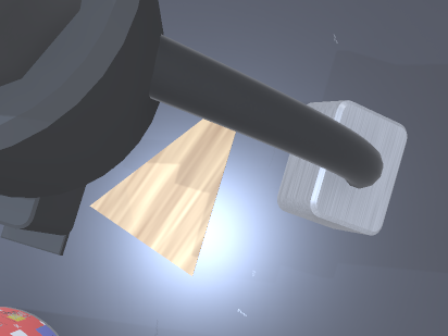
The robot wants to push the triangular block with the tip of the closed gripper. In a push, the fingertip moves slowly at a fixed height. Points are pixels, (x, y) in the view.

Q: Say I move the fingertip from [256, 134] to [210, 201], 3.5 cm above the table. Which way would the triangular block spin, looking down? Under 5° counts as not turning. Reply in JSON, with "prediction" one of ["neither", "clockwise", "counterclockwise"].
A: {"prediction": "neither"}
